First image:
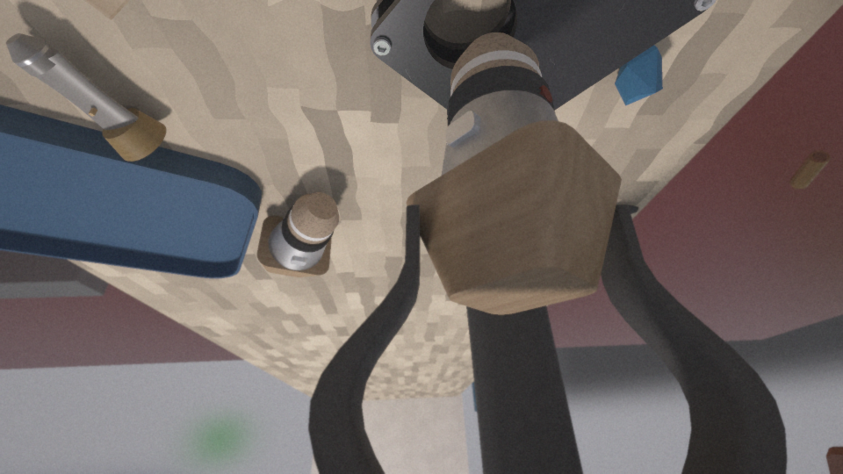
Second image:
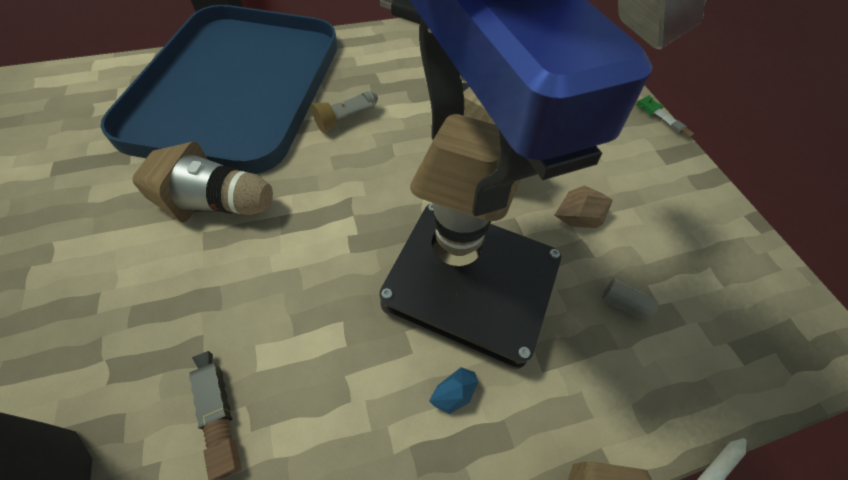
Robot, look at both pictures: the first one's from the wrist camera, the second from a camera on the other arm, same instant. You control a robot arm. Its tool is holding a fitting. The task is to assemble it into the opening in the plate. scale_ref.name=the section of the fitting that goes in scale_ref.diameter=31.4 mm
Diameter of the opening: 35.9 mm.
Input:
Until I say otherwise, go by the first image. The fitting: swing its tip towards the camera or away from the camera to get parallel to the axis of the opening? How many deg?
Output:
away, 1 deg
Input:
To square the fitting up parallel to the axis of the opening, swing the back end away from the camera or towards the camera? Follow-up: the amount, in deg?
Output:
towards, 1 deg
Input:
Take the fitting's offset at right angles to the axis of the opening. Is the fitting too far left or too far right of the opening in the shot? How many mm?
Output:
Right, 6 mm
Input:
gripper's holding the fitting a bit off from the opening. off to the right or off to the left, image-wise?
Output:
to the right
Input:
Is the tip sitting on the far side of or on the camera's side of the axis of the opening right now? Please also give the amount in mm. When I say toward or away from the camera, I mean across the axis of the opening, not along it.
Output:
far side, 5 mm
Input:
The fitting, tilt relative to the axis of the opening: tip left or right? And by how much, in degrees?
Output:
right, 3 deg
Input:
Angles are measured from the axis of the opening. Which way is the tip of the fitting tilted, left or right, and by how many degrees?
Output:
Right, 3 degrees
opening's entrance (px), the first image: (469, 29)
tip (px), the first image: (491, 58)
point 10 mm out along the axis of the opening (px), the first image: (472, 46)
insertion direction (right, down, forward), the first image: [-0.05, -0.87, 0.49]
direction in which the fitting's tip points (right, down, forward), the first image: [0.00, -0.89, 0.46]
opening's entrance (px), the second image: (456, 243)
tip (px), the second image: (458, 243)
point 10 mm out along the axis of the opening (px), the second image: (458, 235)
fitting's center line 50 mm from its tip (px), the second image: (464, 194)
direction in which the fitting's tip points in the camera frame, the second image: [0.00, 0.56, 0.83]
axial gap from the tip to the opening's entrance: 13 mm
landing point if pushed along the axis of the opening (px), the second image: (456, 252)
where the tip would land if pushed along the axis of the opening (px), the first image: (487, 37)
